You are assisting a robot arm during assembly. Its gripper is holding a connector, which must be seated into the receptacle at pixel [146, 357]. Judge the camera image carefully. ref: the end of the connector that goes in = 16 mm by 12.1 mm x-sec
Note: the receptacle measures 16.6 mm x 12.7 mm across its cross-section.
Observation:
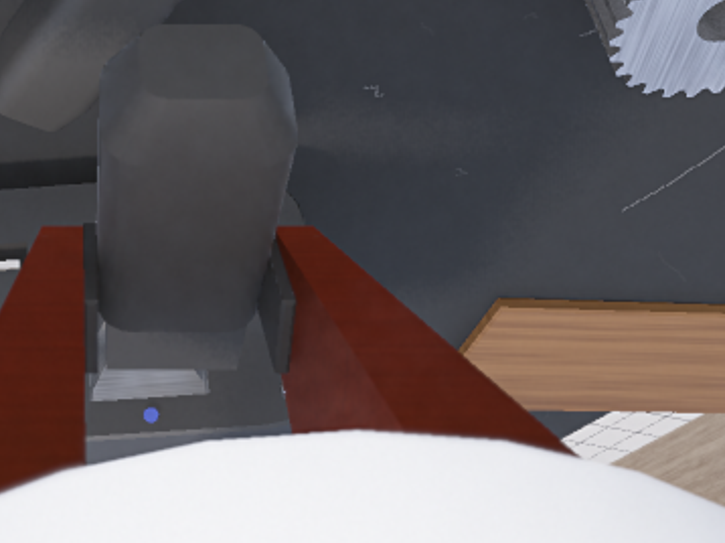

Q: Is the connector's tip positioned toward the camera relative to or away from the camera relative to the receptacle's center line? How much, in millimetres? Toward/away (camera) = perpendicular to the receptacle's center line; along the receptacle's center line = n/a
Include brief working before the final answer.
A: Tip at (168, 328), receptacle at (146, 357)
Gap along the axis ≈ 18.1 mm
Pushed straight in, it lands at (170, 395)
Its miss has a component of 38.4 px toward the camera
Scale that way ≈ 6.32 px/mm
Offset = 38.4 / 6.32 = 6.1 mm
So: Toward, 6.1 mm
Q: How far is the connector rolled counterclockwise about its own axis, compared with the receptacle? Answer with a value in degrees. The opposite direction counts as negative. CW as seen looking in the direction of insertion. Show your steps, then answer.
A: Across its tip, its midline runs from (105, 328) to (232, 328)
Matched to the receptacle, that would run from (105, 330) to (232, 326)
So it's rolled about 2° clockwise
So: -2
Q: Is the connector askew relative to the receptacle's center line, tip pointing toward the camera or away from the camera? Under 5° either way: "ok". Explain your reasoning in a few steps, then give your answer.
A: If it were straight, the connector would be seen about 31° from end-on
It's seen about 32° from end-on
Its tail end leans 32 - 31 = 1° away from the camera, so its tip points toward the camera
So: ok
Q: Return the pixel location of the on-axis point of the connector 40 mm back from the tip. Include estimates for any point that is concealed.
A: (195, 112)
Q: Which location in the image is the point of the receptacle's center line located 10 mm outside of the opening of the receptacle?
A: (144, 321)
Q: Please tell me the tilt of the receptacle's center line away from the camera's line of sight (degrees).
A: 29°
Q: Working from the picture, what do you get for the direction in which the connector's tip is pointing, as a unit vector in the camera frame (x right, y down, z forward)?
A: [0.00, 0.58, 0.82]
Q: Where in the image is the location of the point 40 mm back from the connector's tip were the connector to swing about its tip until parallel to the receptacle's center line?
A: (163, 116)
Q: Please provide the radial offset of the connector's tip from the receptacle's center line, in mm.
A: 6.8 mm
